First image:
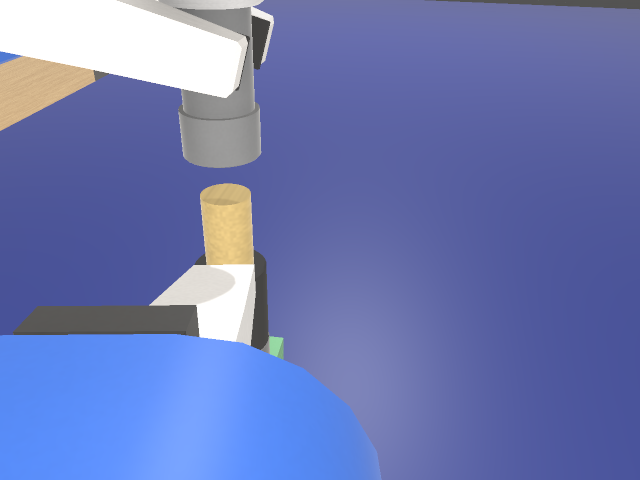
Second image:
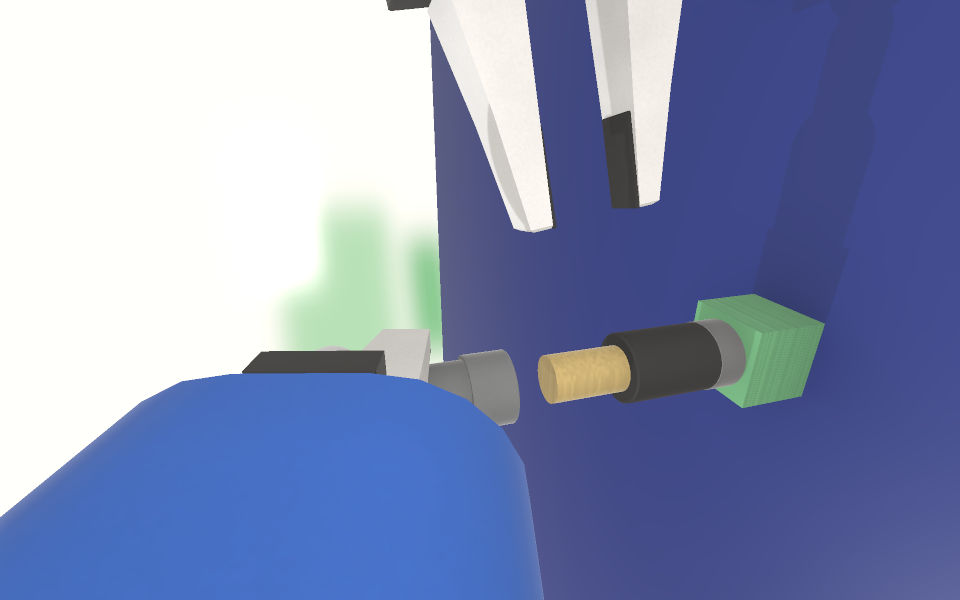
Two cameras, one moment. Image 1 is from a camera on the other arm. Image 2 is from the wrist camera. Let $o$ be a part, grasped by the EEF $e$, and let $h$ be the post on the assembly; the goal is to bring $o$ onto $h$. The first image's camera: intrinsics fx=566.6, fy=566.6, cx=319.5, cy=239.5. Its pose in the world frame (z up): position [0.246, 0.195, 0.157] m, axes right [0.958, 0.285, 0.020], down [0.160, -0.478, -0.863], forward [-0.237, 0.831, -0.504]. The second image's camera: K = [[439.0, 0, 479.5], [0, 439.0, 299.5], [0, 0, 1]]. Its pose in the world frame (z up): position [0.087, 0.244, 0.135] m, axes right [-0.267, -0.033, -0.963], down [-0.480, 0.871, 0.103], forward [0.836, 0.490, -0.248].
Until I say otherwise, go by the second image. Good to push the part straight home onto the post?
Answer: Yes. It's lined up and straight, so slide it straight on.
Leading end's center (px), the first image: (222, 153)
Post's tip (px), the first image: (225, 194)
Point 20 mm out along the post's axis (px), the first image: (220, 126)
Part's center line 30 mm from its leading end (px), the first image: (214, 39)
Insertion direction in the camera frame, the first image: [-0.02, 0.86, 0.50]
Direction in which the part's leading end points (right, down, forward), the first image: [-0.02, 0.86, 0.50]
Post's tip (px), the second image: (547, 379)
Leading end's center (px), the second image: (507, 385)
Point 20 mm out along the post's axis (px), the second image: (482, 389)
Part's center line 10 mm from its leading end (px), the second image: (474, 390)
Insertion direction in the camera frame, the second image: [0.96, -0.10, 0.25]
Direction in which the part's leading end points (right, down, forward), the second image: [0.96, -0.10, 0.25]
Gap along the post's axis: 12.5 mm
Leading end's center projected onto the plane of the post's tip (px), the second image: (547, 379)
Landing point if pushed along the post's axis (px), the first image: (225, 194)
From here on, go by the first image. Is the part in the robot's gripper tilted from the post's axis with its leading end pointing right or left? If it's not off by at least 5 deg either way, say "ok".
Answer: ok
